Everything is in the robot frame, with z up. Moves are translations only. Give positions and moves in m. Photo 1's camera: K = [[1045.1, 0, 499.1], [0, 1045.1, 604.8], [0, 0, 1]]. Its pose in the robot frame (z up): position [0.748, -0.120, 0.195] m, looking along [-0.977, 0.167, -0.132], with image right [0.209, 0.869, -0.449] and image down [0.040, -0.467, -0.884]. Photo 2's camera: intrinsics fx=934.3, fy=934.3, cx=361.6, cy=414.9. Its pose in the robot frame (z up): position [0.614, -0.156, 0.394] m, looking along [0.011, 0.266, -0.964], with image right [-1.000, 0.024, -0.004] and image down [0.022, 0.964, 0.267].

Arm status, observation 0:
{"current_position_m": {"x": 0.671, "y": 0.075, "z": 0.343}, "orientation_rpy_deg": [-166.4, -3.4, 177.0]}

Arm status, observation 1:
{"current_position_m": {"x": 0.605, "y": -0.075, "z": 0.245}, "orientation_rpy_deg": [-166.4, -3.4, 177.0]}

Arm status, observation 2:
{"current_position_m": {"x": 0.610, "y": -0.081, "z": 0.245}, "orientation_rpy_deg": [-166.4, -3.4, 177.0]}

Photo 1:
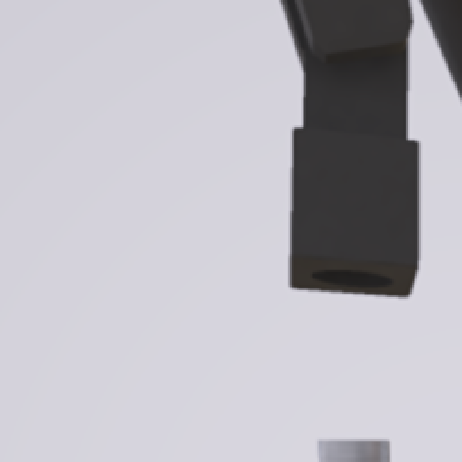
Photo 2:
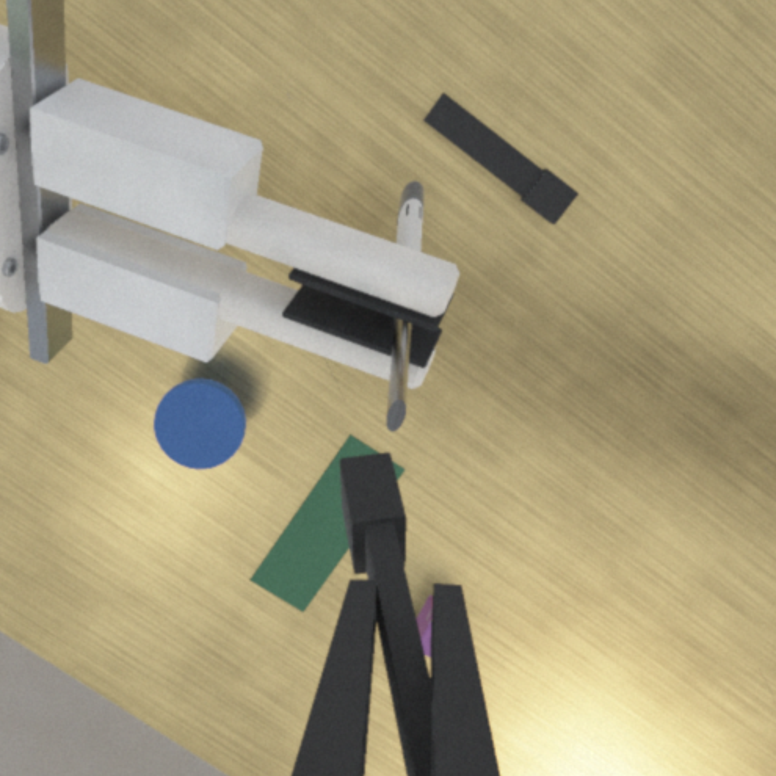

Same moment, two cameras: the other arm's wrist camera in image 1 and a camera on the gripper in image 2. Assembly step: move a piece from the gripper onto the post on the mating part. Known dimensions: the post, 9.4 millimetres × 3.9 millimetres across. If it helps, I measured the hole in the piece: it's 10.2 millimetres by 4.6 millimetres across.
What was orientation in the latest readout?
[-166.4, -3.4, 177.0]
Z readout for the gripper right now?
0.245 m
